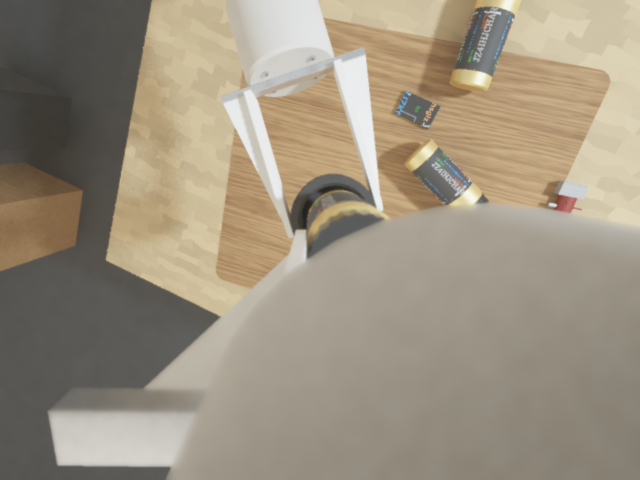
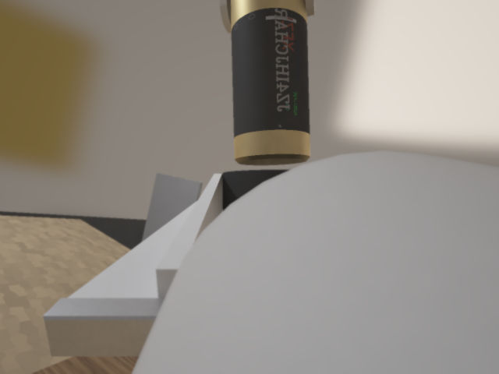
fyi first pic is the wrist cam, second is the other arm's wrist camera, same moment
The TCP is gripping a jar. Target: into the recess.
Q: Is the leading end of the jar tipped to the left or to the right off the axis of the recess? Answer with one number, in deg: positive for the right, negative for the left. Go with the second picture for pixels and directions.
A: 1.5
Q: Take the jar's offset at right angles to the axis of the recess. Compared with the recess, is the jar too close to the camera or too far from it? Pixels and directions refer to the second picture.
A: Too far
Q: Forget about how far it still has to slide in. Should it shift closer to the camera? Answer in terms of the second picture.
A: Yes
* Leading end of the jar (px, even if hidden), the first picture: x=338, y=221
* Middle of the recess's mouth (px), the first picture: x=334, y=219
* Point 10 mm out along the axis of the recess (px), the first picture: x=334, y=221
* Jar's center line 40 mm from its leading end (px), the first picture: x=344, y=232
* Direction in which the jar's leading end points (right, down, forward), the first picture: [0.00, -0.22, 0.98]
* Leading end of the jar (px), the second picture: x=272, y=162
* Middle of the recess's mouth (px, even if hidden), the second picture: x=277, y=172
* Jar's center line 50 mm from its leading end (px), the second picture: x=269, y=75
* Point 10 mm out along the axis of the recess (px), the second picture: x=277, y=155
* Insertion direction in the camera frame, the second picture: [0.00, 1.00, 0.01]
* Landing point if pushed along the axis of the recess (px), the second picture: x=272, y=173
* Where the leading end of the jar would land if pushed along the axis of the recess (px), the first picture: x=338, y=220
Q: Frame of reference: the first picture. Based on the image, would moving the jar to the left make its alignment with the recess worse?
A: No
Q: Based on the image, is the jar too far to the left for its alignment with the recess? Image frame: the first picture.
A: No
